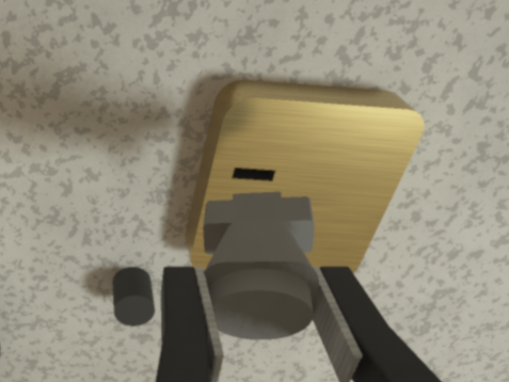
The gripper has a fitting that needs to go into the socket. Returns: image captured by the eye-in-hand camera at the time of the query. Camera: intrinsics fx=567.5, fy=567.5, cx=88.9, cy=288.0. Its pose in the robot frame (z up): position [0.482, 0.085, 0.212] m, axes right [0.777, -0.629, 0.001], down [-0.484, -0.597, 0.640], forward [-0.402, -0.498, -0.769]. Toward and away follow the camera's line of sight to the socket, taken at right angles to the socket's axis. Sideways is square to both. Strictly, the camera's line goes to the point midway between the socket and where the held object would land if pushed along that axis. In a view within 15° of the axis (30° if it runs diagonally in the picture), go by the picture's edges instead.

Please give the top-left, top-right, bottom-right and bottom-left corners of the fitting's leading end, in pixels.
(233, 193), (279, 191), (279, 202), (234, 204)

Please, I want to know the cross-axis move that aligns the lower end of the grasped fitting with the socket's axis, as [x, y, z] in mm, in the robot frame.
[1.2, -8.7, 0.0]

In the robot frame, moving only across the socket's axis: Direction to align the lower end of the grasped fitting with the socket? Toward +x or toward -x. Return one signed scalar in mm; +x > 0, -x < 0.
1

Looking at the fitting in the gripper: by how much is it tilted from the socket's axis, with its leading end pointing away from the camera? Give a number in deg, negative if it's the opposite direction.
6.7

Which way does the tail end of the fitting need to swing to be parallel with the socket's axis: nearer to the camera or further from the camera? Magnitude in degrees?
further, 6.7°

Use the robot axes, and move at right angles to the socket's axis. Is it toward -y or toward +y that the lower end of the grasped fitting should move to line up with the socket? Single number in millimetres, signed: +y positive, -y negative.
-9

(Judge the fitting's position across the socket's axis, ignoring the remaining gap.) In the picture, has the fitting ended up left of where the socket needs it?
Yes

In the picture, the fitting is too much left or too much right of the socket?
Too much left

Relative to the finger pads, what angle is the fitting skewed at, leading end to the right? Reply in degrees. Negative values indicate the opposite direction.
12.4

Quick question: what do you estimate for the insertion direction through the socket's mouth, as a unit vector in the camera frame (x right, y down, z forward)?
[0.00, -0.64, 0.77]

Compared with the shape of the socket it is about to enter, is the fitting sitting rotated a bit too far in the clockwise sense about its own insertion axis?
No

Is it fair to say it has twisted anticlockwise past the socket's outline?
Yes

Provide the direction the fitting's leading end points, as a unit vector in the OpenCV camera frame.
[0.21, -0.62, 0.75]

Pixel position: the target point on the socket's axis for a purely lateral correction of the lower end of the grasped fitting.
(271, 212)

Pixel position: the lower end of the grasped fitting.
(256, 197)

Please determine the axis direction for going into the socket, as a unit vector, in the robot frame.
[0.00, 0.00, -1.00]

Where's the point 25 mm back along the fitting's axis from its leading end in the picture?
(257, 236)

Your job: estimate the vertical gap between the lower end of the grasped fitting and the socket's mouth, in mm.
28 mm

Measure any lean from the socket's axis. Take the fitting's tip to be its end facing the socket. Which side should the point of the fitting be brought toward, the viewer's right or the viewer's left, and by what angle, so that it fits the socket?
The viewer's left, 10.6°

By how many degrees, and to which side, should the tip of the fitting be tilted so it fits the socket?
10.6° to the left

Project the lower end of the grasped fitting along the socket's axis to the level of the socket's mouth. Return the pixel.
(240, 160)

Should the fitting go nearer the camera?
No

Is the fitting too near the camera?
Yes

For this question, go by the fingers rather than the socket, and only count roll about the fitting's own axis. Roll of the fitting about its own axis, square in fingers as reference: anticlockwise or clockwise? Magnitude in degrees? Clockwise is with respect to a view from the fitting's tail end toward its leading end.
anticlockwise, 10.2°

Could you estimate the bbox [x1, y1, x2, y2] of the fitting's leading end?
[233, 191, 279, 204]

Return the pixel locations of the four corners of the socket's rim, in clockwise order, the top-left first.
(234, 167), (276, 170), (272, 181), (231, 178)

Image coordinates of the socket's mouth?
(253, 174)

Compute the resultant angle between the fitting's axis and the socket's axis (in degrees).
12.5°
